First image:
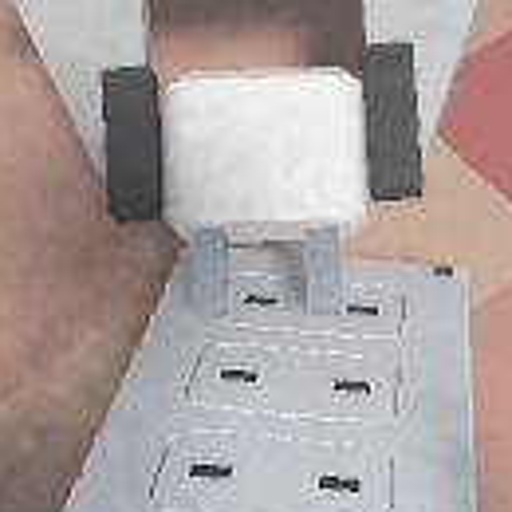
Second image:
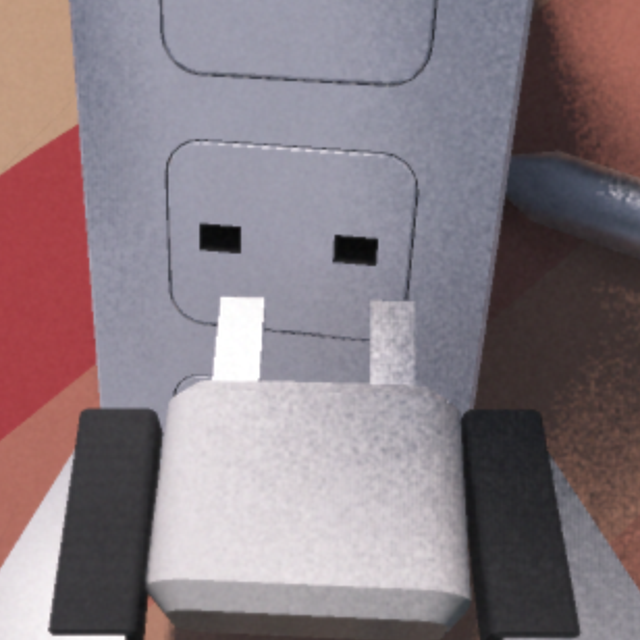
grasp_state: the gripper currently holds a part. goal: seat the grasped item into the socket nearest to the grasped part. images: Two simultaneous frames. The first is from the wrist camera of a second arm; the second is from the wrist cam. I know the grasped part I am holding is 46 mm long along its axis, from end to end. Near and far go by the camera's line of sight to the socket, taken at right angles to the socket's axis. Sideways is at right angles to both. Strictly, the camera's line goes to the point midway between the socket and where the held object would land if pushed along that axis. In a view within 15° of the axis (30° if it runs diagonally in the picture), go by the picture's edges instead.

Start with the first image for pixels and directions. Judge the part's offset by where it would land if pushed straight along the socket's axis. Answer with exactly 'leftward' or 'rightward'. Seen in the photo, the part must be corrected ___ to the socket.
rightward

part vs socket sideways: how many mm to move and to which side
6.4 mm, right

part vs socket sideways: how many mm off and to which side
6.4 mm, left

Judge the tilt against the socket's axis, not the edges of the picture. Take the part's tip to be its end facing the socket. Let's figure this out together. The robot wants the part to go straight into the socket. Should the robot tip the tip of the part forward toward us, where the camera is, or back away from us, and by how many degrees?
Back away from us, 35 degrees.

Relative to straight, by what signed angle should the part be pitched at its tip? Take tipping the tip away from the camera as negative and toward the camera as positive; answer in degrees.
-35°

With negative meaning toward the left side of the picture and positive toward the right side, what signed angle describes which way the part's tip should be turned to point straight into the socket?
-4°

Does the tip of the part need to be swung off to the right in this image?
No.

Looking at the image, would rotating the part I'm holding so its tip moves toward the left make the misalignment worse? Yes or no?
No

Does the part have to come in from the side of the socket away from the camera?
Yes
